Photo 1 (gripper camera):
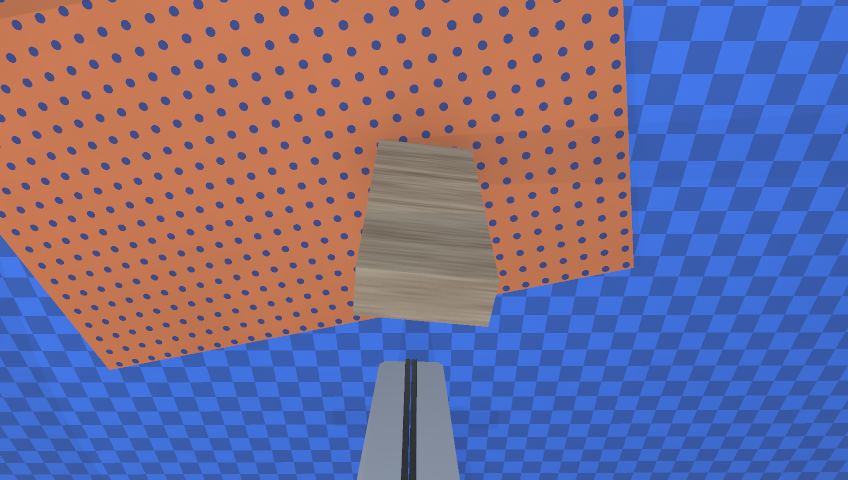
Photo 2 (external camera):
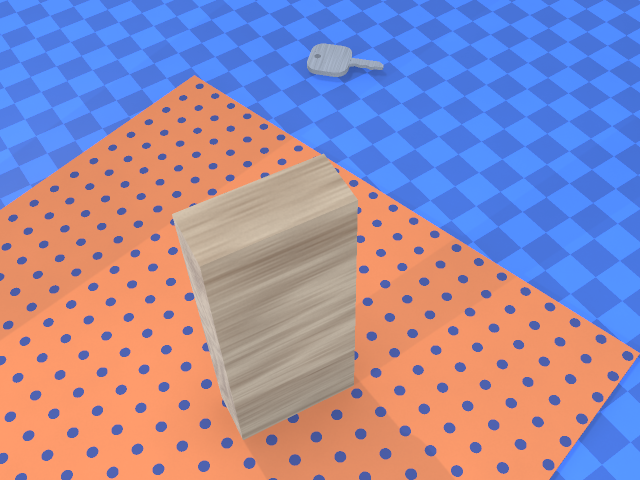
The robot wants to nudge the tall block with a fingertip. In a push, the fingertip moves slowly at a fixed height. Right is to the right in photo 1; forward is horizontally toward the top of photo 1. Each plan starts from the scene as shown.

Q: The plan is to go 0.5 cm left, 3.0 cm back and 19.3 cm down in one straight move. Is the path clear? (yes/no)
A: no

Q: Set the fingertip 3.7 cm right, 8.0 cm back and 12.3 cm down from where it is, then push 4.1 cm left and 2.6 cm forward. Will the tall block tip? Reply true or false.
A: true

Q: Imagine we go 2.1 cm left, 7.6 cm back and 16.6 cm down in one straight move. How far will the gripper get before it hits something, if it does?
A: About 9.1 cm

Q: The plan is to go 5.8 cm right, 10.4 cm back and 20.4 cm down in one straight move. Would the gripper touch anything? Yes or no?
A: Yes
